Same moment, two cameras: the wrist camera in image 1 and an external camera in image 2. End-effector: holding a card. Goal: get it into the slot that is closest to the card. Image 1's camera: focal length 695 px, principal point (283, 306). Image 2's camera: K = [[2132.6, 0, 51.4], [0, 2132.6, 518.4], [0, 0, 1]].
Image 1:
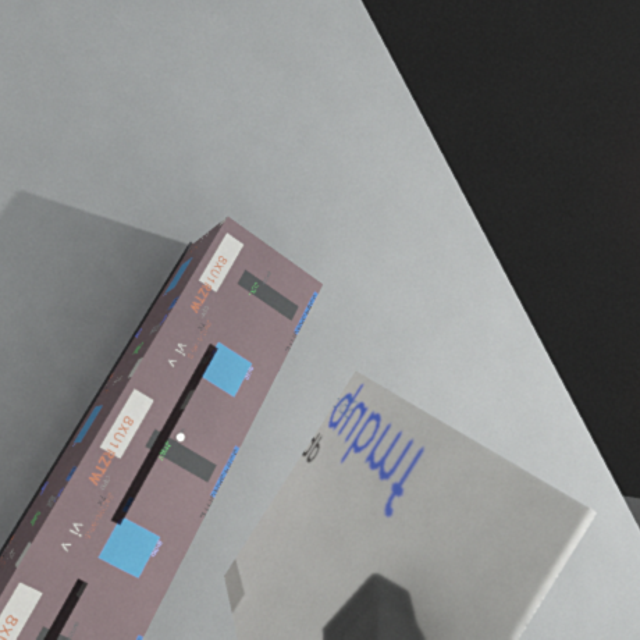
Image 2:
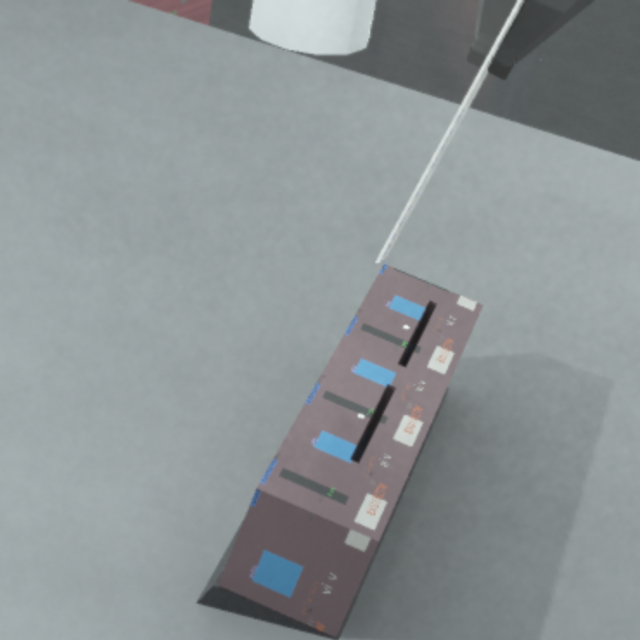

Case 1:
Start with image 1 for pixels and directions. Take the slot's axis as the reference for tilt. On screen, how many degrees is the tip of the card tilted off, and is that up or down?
16°, up

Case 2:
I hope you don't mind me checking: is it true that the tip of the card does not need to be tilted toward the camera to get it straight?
No

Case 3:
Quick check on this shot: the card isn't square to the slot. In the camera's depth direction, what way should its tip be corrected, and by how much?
Toward the camera, 14°

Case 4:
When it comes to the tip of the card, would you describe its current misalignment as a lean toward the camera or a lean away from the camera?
Away

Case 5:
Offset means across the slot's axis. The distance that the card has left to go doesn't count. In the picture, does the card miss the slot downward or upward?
It misses downward in the picture.

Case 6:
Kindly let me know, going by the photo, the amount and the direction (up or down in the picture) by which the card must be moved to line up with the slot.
Up, 9.8 mm

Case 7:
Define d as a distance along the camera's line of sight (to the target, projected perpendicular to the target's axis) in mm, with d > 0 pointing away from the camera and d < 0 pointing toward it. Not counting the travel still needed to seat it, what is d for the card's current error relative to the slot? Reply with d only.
14.2
